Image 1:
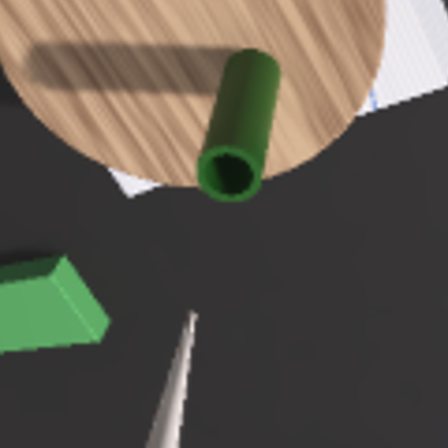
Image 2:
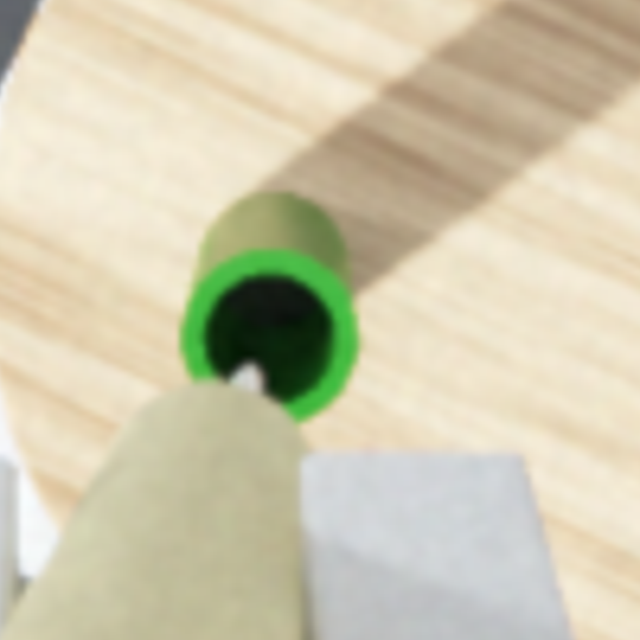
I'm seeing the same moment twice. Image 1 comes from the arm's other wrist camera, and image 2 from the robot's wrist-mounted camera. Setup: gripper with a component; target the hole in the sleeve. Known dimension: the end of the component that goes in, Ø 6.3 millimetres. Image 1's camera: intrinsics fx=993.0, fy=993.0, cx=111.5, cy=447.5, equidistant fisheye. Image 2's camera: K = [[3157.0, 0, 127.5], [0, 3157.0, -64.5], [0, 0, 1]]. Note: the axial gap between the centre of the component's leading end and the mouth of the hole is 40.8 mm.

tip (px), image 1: x=192, y=314
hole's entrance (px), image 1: x=228, y=174
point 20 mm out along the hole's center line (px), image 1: x=215, y=231
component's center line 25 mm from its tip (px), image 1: x=168, y=419
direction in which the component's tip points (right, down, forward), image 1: [0.21, -0.78, 0.60]
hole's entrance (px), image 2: x=269, y=339
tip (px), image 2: x=248, y=376
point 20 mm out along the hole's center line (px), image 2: x=268, y=379
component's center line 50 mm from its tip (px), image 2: x=204, y=508
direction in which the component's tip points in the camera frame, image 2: [0.08, 0.01, 1.00]
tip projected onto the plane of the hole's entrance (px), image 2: x=255, y=294
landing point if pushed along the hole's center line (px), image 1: x=223, y=187
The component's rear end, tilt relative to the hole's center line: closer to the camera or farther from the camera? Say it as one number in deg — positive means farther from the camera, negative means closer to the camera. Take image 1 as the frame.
2.1
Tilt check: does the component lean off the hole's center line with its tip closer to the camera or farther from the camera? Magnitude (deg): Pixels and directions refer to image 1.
closer, 2.1°
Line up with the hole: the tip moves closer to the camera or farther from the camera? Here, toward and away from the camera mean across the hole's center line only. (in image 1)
closer
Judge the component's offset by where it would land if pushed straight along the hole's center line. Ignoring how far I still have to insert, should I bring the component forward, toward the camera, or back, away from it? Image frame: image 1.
I should bring it forward.
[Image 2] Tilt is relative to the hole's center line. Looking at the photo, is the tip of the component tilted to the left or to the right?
To the right.
